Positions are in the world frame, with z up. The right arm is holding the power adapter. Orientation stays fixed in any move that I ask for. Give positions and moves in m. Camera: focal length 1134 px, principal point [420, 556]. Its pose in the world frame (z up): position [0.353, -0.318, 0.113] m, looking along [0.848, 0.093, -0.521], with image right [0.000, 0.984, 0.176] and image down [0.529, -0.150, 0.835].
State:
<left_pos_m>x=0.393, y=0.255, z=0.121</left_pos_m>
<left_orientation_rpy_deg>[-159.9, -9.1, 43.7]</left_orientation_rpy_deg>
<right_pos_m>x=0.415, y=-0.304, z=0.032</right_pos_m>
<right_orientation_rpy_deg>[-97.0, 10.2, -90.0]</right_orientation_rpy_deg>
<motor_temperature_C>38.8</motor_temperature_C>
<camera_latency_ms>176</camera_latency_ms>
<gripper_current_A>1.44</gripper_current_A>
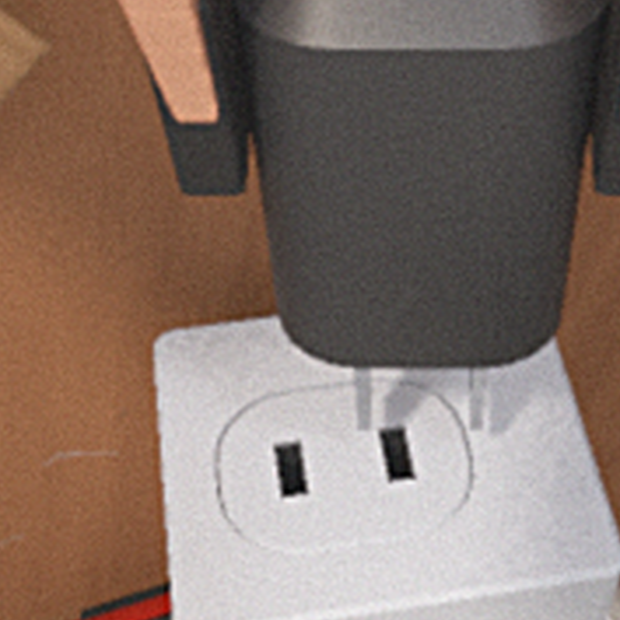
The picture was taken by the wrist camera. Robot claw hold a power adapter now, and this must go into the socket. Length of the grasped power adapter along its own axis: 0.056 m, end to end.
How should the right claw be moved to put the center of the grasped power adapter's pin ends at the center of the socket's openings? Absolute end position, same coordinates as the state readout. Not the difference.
x=0.421, y=-0.313, z=0.033
